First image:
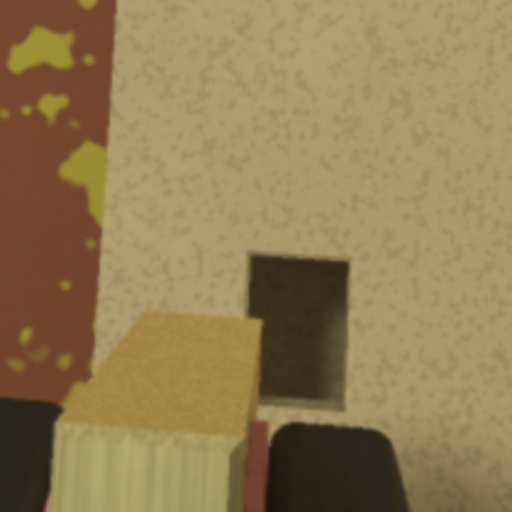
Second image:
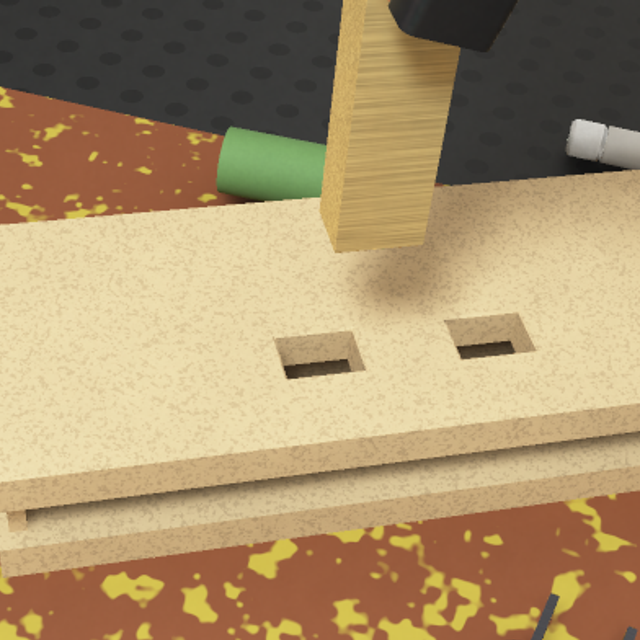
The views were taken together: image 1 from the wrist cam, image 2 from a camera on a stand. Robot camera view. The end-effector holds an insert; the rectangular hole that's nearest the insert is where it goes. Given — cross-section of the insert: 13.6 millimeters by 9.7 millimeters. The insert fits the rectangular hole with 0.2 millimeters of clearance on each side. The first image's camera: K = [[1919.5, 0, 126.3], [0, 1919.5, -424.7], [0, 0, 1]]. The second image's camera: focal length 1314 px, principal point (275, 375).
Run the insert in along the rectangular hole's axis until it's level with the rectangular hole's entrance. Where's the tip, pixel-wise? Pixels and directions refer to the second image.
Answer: (347, 384)
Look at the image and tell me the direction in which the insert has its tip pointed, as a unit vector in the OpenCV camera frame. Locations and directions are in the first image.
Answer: [0.08, 0.28, 0.96]
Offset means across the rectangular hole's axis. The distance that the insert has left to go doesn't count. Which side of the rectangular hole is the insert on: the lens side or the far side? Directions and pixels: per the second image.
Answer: the lens side
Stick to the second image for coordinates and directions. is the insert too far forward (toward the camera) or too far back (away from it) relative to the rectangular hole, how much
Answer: too far forward, 6.7 mm
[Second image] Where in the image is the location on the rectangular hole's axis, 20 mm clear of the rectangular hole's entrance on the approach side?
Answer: (331, 266)
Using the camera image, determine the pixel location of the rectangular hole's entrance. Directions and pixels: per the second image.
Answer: (320, 352)
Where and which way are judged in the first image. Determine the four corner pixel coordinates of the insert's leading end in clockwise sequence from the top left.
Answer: (153, 318), (253, 326), (245, 488), (143, 479)
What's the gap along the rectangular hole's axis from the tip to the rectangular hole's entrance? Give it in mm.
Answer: 33.8 mm
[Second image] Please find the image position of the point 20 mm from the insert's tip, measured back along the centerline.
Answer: (386, 121)
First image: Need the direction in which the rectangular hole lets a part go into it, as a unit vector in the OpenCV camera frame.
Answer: [0.08, 0.28, 0.96]
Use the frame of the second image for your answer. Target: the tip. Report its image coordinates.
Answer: (370, 231)
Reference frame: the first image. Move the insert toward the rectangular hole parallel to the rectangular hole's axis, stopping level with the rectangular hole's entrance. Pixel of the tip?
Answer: (214, 355)
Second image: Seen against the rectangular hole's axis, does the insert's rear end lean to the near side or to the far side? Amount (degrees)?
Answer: 0 deg
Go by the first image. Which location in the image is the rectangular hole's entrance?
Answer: (297, 332)
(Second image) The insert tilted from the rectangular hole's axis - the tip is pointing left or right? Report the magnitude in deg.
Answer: 0 deg
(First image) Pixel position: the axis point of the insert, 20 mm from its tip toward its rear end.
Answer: (186, 440)
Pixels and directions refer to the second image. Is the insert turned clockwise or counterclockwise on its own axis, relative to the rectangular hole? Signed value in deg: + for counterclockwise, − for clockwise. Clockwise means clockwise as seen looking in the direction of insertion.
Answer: 0
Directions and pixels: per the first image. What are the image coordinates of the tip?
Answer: (198, 402)
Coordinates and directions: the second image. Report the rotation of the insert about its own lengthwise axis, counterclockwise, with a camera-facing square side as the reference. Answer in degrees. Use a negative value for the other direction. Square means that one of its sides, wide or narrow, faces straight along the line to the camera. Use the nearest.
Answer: 21
